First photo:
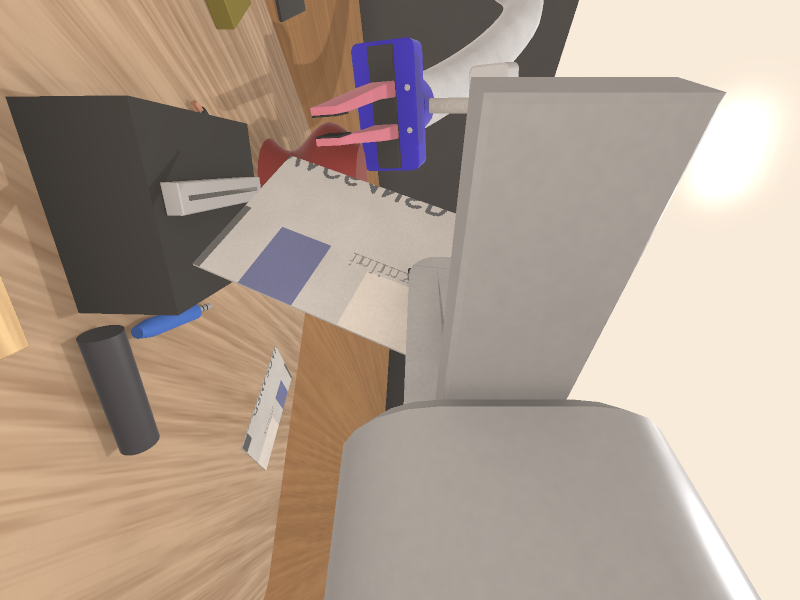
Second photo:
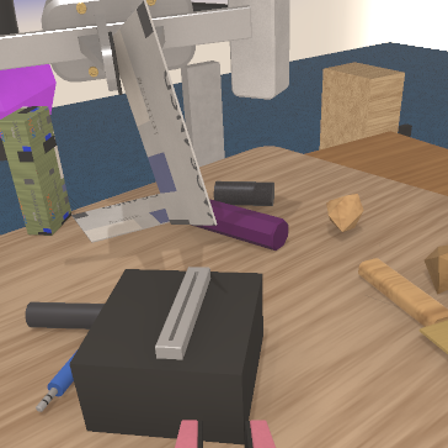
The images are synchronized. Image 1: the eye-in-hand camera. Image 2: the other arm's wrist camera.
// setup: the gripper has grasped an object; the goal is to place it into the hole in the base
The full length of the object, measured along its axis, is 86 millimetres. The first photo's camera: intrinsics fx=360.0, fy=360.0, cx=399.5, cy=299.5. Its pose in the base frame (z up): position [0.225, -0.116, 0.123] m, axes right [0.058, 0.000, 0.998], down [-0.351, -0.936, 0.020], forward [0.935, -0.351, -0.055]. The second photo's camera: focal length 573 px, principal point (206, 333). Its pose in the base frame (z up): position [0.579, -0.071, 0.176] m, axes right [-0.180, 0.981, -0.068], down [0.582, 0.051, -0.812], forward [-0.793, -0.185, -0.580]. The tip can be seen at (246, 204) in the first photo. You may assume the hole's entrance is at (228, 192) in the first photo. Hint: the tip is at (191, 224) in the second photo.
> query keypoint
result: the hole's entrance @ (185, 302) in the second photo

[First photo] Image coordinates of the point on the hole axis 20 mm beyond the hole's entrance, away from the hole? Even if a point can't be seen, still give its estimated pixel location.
(276, 192)
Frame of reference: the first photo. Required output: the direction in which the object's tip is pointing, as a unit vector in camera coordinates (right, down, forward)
[-0.92, -0.37, 0.15]
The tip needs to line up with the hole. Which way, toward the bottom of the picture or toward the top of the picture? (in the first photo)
Up
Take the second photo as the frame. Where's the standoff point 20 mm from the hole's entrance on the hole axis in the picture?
(180, 261)
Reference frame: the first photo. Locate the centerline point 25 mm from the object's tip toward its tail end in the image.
(313, 229)
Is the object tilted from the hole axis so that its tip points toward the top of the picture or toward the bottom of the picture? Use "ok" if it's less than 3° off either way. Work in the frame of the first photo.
Up
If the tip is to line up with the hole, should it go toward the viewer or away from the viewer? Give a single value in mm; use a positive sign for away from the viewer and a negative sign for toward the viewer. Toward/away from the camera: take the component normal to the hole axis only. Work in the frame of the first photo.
31
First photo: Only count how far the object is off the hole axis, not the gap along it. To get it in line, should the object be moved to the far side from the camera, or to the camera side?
To the far side from the camera, 31 mm.
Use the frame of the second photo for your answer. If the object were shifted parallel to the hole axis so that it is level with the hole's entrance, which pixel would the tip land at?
(195, 267)
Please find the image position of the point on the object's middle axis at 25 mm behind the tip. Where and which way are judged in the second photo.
(173, 170)
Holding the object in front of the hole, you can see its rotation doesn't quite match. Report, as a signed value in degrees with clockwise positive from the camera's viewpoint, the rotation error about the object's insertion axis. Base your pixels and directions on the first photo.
-38 degrees
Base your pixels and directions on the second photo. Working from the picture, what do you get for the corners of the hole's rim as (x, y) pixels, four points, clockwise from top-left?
(195, 271), (198, 271), (173, 339), (168, 339)
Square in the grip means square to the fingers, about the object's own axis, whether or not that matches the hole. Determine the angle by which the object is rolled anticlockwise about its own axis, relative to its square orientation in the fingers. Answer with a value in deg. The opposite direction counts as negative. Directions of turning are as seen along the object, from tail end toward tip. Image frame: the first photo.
17
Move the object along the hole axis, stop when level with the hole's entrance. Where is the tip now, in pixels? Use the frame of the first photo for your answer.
(182, 204)
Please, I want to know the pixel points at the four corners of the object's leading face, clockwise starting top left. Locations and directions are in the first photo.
(288, 157), (288, 159), (196, 261), (194, 259)
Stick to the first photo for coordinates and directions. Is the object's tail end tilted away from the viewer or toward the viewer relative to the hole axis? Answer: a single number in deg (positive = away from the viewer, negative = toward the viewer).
-12
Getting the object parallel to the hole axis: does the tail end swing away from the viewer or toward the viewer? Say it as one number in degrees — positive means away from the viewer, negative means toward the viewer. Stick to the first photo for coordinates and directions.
12
